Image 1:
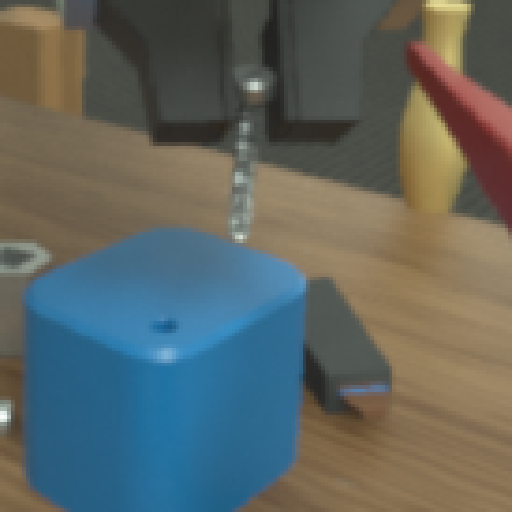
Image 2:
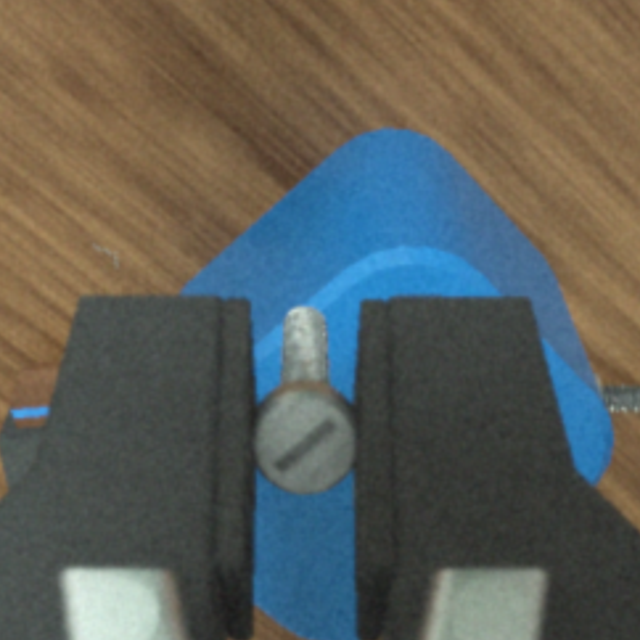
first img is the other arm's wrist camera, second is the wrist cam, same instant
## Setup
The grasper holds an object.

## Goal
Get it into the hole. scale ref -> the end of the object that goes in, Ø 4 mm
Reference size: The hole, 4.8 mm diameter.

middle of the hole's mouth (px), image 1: [163, 324]
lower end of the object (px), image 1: [238, 233]
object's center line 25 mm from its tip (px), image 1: [249, 102]
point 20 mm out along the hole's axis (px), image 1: [166, 223]
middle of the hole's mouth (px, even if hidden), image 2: [402, 335]
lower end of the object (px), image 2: [305, 326]
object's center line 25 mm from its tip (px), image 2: [305, 420]
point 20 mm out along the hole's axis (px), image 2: [415, 429]
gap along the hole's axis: 23.5 mm
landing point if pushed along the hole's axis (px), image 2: [305, 224]
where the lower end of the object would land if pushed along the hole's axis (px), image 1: [233, 359]

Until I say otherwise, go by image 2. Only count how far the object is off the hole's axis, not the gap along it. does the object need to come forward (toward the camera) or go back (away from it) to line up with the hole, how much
back, 14.0 mm

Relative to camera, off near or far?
Near

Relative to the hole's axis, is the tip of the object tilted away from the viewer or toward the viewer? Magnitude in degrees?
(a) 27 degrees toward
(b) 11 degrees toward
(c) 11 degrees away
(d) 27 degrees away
c

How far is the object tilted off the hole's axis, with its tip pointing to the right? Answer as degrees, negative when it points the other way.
-1

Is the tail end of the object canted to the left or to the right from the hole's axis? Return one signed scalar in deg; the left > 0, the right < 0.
-1

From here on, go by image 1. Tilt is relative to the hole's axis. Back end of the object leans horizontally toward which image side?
Right

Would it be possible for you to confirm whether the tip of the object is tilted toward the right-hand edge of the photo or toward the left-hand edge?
It is tilted toward the left-hand edge.

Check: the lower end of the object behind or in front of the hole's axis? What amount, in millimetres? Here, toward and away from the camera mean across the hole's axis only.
in front, 11.4 mm

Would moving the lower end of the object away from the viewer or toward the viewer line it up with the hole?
away

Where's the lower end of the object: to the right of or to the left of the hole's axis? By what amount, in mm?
right, 12.6 mm

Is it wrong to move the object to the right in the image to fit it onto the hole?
Yes
